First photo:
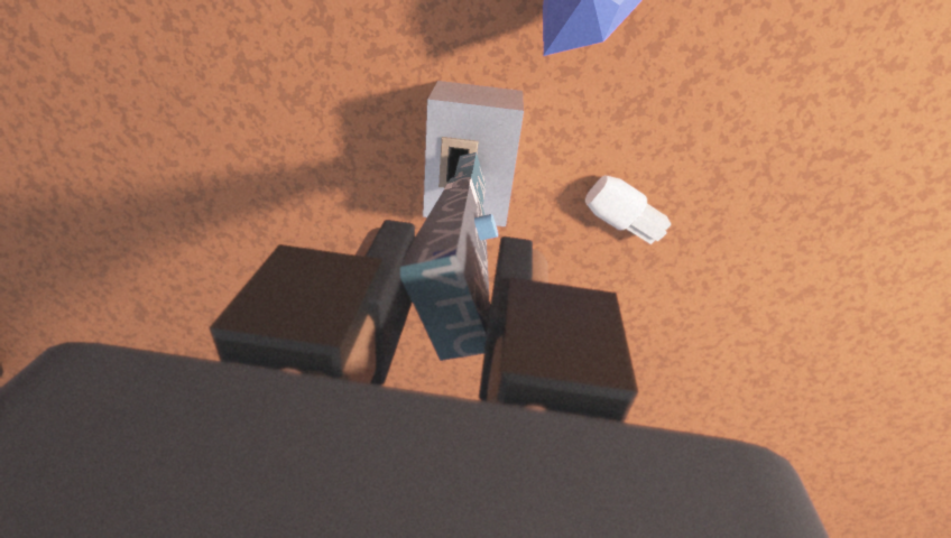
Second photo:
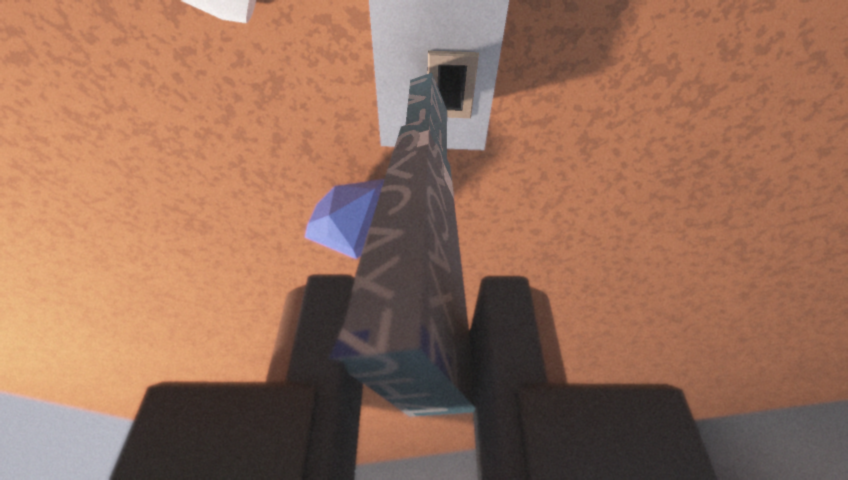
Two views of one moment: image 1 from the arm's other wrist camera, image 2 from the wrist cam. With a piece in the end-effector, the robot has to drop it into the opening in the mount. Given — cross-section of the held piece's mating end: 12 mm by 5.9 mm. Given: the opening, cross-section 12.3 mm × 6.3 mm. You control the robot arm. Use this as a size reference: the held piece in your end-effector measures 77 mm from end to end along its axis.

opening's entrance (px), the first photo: (457, 165)
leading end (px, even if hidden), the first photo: (473, 169)
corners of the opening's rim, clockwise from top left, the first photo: (449, 148), (467, 150), (464, 182), (447, 180)
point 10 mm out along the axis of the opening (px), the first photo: (454, 177)
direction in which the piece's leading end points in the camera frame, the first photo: [0.07, -0.57, 0.82]
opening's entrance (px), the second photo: (451, 88)
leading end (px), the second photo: (429, 94)
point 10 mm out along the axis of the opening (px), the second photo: (451, 111)
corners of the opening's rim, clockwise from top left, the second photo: (440, 66), (464, 67), (460, 109), (438, 108)
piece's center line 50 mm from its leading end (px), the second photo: (421, 245)
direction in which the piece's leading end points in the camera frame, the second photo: [0.04, -0.79, 0.62]
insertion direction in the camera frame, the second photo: [0.04, -0.79, 0.62]
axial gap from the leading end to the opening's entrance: 2.5 mm
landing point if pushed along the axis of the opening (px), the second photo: (429, 89)
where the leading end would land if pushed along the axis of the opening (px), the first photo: (473, 166)

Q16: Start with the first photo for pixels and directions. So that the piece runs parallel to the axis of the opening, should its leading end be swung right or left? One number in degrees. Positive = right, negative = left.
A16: 0

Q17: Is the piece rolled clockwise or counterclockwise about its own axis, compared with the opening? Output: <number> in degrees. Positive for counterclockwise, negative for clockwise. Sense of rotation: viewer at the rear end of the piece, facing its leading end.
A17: 22

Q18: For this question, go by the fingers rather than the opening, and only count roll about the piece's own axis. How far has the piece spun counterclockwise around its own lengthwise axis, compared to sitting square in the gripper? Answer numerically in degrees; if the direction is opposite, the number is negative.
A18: 22

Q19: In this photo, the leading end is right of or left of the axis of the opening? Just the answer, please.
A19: right

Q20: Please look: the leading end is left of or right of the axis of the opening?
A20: right

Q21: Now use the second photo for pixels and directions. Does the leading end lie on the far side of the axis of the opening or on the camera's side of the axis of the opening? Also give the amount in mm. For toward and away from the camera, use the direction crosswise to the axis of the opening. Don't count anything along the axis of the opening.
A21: far side, 0.3 mm

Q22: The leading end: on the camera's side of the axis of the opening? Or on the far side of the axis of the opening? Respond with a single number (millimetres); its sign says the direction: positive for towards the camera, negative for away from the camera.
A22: -0.3
